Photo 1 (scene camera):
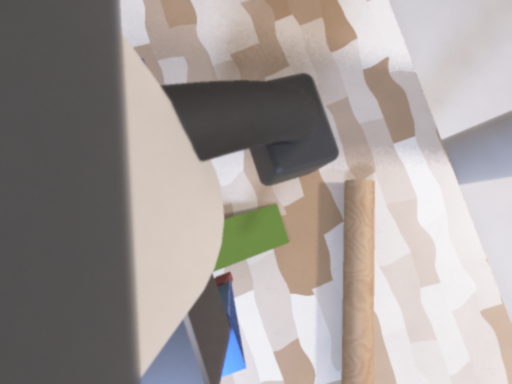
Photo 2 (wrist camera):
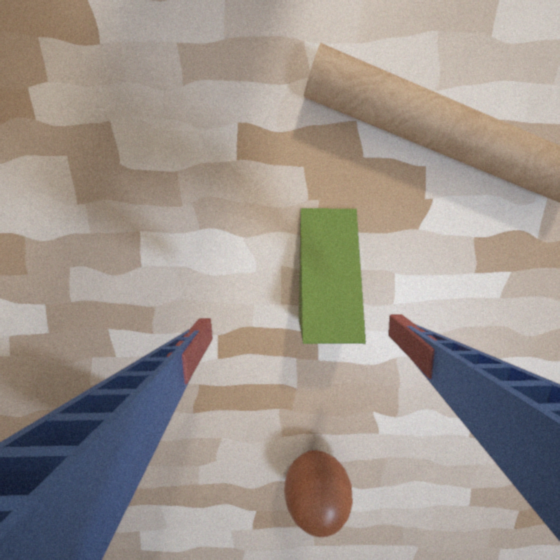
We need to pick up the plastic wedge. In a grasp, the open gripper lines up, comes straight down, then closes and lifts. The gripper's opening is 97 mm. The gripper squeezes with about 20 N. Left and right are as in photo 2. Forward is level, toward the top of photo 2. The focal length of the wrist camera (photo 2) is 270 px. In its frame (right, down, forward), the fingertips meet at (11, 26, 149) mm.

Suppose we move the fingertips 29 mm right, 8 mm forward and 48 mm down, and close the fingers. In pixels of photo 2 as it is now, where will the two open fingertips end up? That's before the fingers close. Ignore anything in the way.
(268, 293) and (402, 290)

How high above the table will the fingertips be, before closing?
37 mm

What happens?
The fingers miss it, and close on air.

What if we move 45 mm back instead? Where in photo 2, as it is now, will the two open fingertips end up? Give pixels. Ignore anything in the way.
(216, 401) and (381, 397)

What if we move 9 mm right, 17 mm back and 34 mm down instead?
(238, 333) and (379, 329)

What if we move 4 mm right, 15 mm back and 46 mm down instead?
(234, 323) and (367, 320)

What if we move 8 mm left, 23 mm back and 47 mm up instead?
(166, 429) and (409, 424)

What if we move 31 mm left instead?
(156, 329) and (332, 325)

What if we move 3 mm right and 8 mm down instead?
(221, 323) and (388, 320)

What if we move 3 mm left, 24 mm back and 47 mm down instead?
(225, 335) and (357, 332)
